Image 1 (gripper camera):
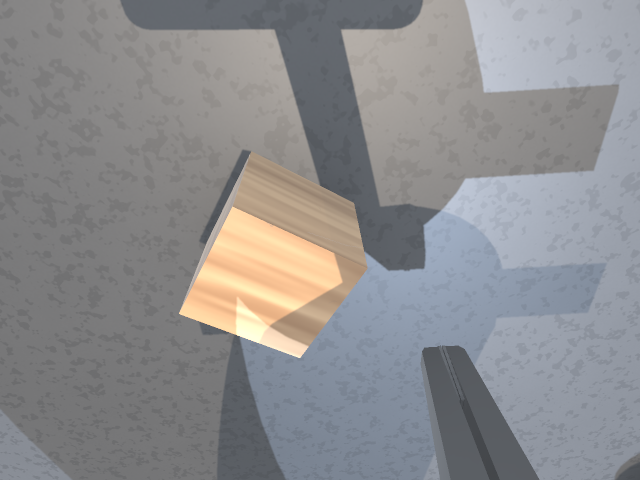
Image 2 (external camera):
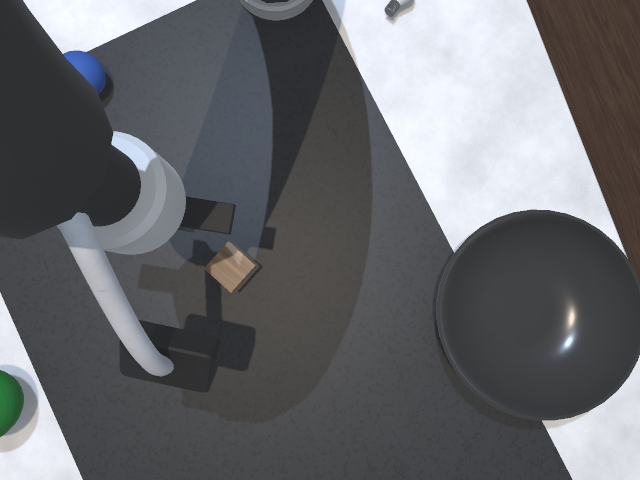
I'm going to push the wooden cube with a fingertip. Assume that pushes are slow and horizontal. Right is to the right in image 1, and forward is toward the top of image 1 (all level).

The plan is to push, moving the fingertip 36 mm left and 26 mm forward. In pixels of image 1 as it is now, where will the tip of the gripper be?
(313, 280)

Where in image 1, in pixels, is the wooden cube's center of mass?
(275, 252)

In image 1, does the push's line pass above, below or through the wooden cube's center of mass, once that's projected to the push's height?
Above it

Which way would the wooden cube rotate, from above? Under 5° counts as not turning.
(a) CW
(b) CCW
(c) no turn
b

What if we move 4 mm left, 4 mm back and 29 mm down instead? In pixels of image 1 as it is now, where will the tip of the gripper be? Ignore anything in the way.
(403, 298)

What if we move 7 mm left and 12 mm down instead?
(407, 321)
